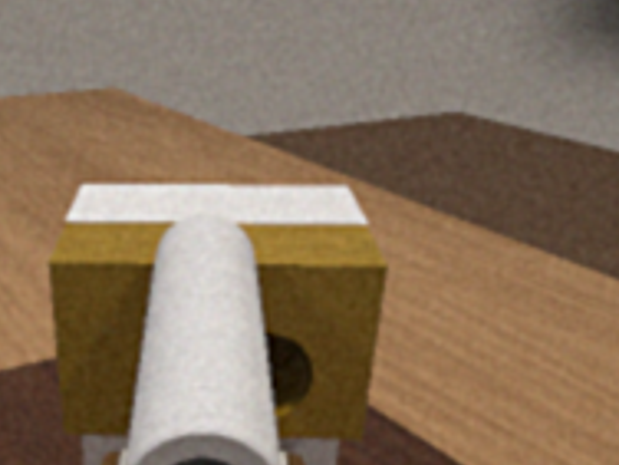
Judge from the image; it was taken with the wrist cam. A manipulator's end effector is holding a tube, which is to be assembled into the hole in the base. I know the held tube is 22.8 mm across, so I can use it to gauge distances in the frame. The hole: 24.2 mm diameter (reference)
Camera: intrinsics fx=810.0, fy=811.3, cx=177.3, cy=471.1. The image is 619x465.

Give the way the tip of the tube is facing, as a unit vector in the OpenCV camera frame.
[0.03, -0.58, 0.82]

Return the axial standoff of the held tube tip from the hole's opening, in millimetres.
2.5

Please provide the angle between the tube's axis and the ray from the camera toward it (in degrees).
21

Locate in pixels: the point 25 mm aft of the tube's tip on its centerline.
[204, 307]

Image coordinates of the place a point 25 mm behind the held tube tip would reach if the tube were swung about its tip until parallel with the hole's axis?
[205, 305]

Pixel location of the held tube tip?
[204, 262]

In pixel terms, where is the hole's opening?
[265, 377]

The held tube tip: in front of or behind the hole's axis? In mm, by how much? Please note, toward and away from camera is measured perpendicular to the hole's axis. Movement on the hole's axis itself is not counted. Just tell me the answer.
32.4 mm in front

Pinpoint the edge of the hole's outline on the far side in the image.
[268, 417]

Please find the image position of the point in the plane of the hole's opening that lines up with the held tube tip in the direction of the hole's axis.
[204, 259]

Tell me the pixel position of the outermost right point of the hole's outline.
[313, 372]

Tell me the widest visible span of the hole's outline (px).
95

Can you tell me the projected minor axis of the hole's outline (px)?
83

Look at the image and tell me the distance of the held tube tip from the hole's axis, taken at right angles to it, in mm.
34.7
